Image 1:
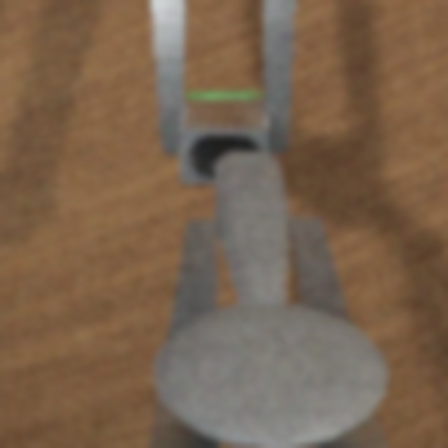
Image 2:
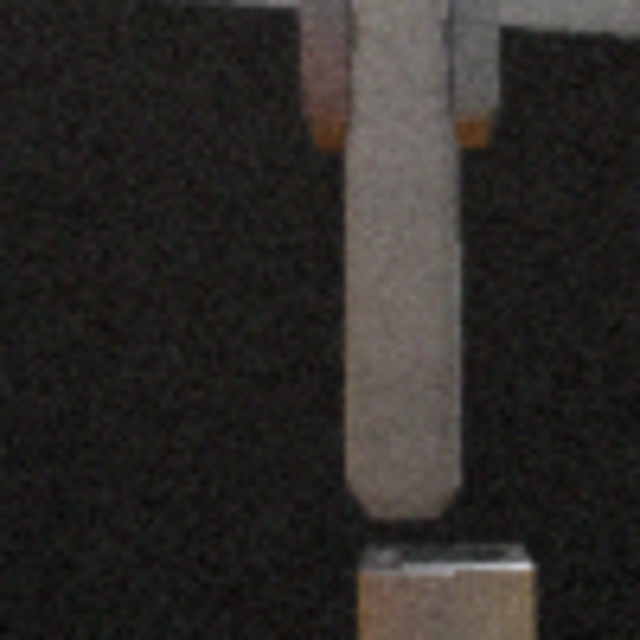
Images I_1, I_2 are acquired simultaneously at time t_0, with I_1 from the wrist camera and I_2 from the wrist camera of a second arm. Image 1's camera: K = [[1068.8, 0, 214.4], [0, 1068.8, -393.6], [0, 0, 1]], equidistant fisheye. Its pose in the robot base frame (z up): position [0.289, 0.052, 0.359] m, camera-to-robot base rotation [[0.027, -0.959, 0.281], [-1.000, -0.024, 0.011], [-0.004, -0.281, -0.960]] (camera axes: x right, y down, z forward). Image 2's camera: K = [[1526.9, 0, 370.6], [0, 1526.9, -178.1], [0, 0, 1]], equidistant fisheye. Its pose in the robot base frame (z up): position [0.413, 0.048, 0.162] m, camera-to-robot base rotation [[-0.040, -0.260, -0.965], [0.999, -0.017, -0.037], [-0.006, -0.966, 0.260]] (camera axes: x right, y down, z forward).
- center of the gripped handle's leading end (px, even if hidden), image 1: x=246, y=164
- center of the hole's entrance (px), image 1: x=225, y=156
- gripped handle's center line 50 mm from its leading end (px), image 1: x=254, y=233
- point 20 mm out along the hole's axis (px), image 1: x=225, y=179
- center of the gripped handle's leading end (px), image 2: x=404, y=516
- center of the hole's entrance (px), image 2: x=445, y=556
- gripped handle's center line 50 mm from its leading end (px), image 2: x=400, y=98
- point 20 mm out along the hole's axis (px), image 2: x=443, y=390
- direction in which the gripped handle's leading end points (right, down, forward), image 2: [0.01, 0.96, -0.27]
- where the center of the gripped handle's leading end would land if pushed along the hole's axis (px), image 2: x=405, y=555
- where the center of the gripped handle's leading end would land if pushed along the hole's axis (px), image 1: x=246, y=159
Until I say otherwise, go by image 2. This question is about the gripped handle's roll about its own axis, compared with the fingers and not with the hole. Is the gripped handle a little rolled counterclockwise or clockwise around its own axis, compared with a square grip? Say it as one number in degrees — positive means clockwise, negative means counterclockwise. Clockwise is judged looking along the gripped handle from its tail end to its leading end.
0
